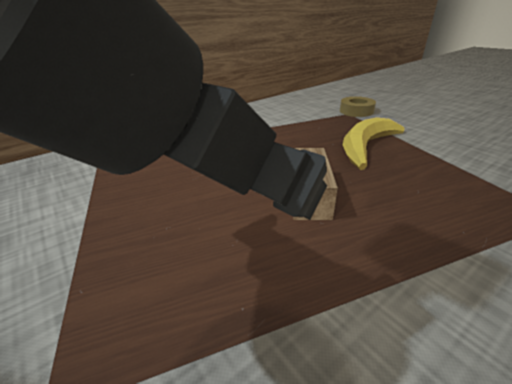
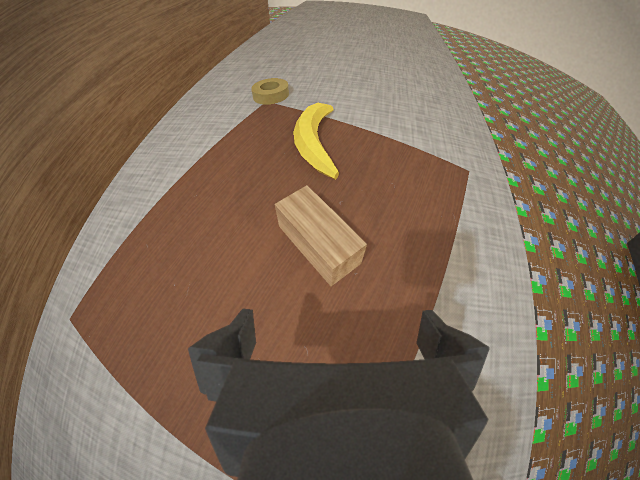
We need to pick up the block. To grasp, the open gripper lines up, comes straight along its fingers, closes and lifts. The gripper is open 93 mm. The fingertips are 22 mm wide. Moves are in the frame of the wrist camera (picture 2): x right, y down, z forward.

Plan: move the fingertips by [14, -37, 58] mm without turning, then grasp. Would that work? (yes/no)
no

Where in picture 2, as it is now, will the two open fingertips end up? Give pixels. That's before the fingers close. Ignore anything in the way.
[289, 255] and [412, 257]
